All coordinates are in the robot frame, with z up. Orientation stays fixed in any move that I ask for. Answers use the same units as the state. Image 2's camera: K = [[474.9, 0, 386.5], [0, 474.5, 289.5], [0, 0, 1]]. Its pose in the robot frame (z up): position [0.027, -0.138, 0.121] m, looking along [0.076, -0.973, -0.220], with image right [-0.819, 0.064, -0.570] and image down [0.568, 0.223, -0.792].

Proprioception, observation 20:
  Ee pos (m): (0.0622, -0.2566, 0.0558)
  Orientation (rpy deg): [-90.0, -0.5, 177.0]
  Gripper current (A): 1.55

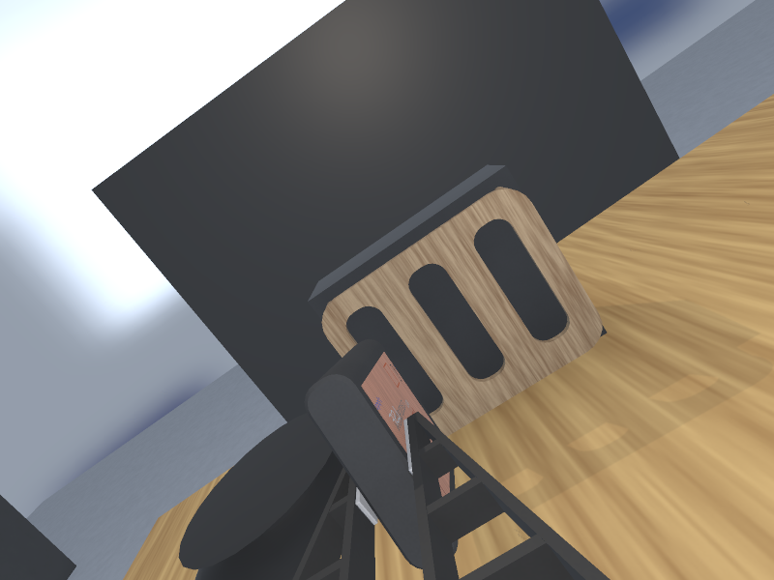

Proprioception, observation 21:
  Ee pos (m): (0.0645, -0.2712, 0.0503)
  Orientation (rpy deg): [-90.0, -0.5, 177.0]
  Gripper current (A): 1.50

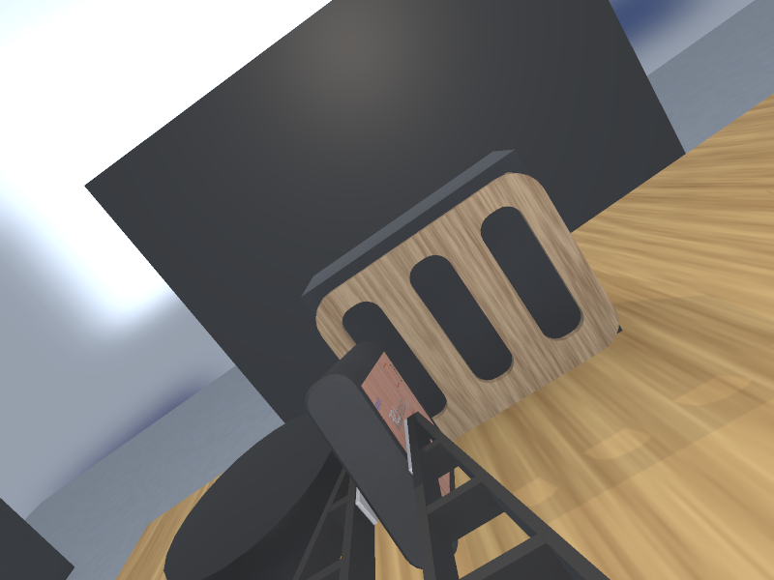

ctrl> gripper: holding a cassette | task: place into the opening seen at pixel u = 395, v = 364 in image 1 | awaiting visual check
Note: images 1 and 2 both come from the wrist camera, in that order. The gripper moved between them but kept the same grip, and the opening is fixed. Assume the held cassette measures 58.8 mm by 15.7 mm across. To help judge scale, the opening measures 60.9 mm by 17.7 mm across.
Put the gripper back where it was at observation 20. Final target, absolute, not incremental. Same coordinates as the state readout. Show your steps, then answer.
Now at (0.0645, -0.2712, 0.0503)
Move by (-0.0023, 0.0146, 0.0055)
x: 0.0645 - 0.0023 = 0.0622
y: -0.2712 + 0.0146 = -0.2566
z: 0.0503 + 0.0055 = 0.0558
Answer: (0.0622, -0.2566, 0.0558)
